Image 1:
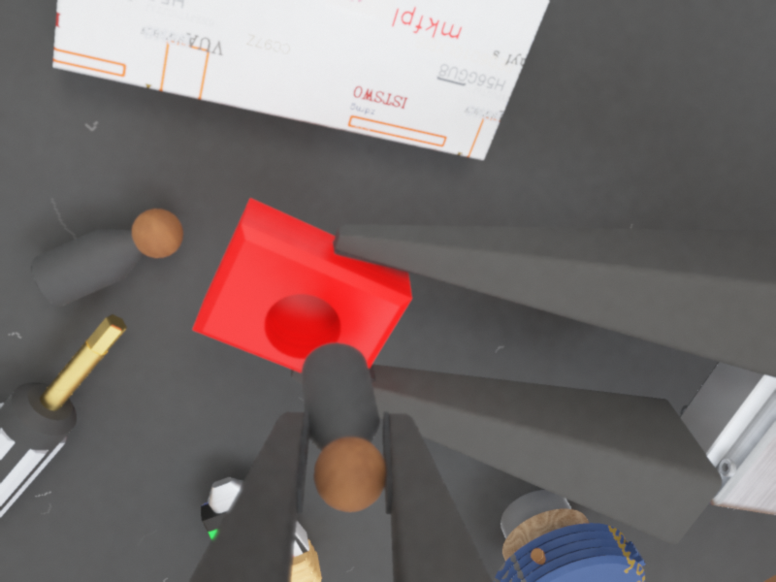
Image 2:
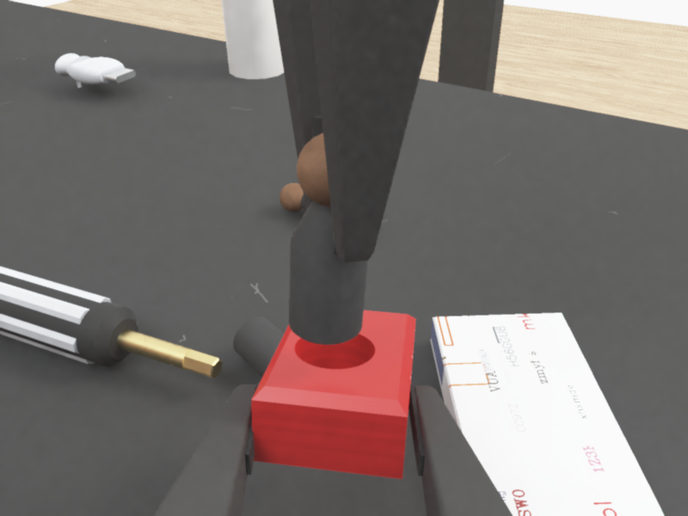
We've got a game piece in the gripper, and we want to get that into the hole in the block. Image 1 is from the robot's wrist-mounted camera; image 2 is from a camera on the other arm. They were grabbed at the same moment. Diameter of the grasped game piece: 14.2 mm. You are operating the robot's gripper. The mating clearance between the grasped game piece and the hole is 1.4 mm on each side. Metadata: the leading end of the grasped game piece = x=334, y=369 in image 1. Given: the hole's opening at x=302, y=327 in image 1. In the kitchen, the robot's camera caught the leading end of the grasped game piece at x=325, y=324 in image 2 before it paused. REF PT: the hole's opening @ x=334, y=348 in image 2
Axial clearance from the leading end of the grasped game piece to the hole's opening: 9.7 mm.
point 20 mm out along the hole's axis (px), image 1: x=295, y=381
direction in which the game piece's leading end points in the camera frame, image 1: [-0.15, -0.49, 0.86]
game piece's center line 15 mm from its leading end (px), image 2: x=329, y=256
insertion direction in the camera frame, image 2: [-0.03, 0.93, 0.36]
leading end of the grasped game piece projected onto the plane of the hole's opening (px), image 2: x=324, y=368
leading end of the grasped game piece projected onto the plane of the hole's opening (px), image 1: x=336, y=344
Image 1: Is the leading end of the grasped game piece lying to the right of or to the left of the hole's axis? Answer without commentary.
right
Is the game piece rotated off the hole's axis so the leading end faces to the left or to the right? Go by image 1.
left
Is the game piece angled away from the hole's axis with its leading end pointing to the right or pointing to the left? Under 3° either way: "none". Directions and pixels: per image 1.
left
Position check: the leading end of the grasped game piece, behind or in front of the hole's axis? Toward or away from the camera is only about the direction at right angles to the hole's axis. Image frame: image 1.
behind
